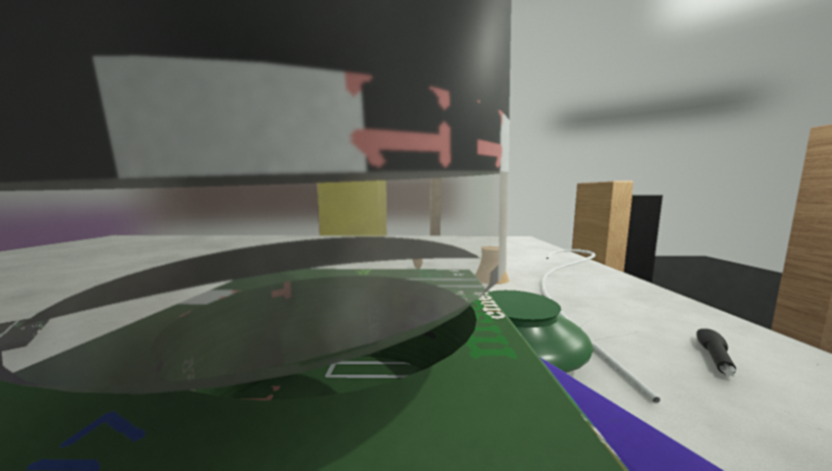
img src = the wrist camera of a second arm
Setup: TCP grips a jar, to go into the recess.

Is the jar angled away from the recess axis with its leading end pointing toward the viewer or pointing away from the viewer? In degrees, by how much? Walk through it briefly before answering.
If it were straight, the jar would be seen about 78° from end-on
It's seen about 76° from end-on
Its tail end leans 78 - 76 = 2° toward the viewer, so its leading end points away from the viewer
Answer: 2° away
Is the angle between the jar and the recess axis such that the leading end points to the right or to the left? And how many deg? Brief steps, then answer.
Leading end at (304, 269)
30 mm back along its center line: (281, 58)
If it were straight, that would be at (296, 64)
The difference has a component of 14.0 px to the left
At about 7.77 px/mm, that's 14.0 / 7.77 = 1.8 mm
Its tail end leans asin(1.8 / 30) = 3° that way, so its leading end points to the right
Answer: 3° right
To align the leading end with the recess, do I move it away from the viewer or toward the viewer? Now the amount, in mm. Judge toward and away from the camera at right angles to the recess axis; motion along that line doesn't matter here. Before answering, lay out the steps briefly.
Leading end at (304, 269), recess at (334, 309)
Gap along the axis ≈ 13.1 mm
Pushed straight in, it lands at (307, 349)
Its miss has a component of 35.5 px toward the viewer
Scale that way ≈ 2.04 px/mm
Offset = 35.5 / 2.04 = 17.4 mm
Answer: 17.4 mm away
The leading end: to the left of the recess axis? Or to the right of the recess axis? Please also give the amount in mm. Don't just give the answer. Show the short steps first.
Leading end at (304, 269), recess at (334, 309)
Gap along the axis ≈ 13.1 mm
Pushed straight in, it lands at (307, 349)
Its miss has a component of 27.9 px to the left
Scale that way ≈ 5.53 px/mm
Offset = 27.9 / 5.53 = 5.0 mm
Answer: 5.0 mm left
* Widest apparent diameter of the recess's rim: 328 px
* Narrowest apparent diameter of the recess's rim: 117 px
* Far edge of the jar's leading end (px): (309, 239)
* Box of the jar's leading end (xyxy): [1, 236, 489, 392]
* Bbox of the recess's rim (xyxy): [150, 276, 476, 398]
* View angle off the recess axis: 71°
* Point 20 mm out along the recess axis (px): (332, 218)
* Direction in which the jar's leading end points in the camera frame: [0.04, 0.98, 0.18]
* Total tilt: 4°
